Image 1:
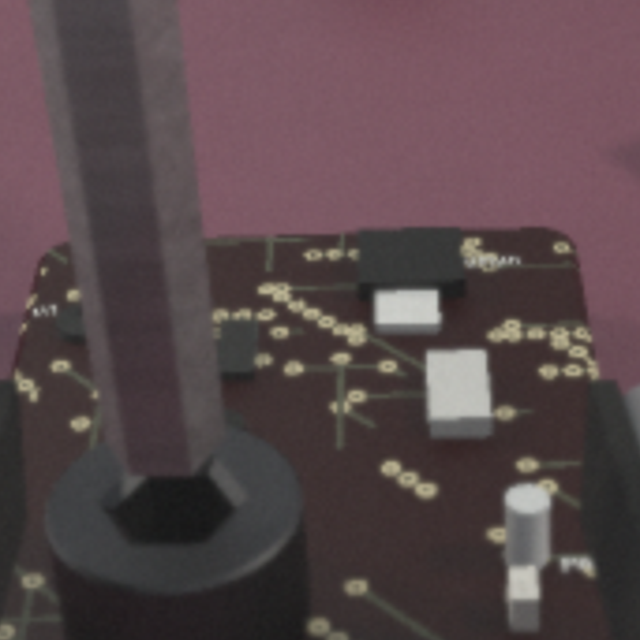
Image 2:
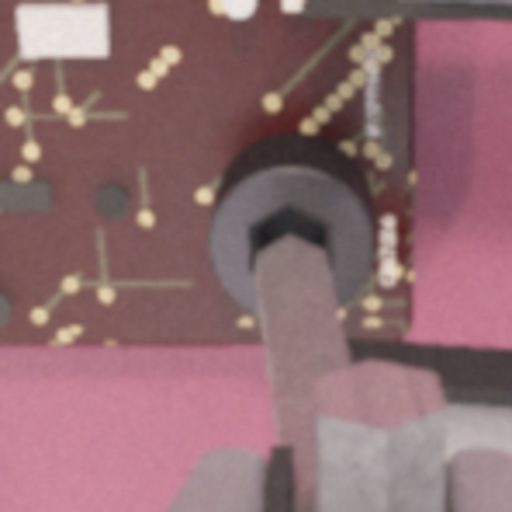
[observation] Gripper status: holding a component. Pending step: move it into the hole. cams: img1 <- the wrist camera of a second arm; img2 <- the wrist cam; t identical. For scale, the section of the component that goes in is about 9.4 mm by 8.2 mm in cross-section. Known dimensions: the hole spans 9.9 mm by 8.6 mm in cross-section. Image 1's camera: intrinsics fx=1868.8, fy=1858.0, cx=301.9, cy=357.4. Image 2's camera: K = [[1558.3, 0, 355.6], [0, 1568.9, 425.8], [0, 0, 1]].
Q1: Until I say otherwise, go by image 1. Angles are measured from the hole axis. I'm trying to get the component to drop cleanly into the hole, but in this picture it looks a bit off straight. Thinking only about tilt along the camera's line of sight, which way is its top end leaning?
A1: Toward the camera
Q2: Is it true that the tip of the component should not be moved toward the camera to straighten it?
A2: No
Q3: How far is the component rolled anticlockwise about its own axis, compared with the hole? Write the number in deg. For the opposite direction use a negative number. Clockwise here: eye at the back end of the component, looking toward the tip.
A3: 0
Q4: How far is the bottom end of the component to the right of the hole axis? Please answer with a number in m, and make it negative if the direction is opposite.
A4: 0.000
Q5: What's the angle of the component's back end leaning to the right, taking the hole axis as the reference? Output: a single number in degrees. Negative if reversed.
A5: -1
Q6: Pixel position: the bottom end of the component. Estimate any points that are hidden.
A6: (165, 442)
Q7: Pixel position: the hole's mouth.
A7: (173, 499)
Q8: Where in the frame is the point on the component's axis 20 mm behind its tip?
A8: (137, 245)
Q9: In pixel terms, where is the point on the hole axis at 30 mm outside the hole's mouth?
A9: (133, 177)
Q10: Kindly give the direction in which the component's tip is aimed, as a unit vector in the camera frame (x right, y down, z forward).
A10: [0.05, 0.73, 0.68]
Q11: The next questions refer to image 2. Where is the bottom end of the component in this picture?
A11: (290, 269)
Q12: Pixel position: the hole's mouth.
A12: (291, 248)
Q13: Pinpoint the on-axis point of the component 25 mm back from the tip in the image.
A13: (308, 368)
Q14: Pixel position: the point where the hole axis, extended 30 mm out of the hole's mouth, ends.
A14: (281, 366)
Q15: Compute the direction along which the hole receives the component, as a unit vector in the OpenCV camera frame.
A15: [0.00, -0.51, 0.86]
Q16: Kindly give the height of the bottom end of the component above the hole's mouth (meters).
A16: 0.006
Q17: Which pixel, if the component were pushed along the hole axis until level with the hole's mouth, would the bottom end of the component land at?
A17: (292, 248)
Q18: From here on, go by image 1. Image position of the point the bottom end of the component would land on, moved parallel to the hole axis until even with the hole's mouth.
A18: (172, 500)
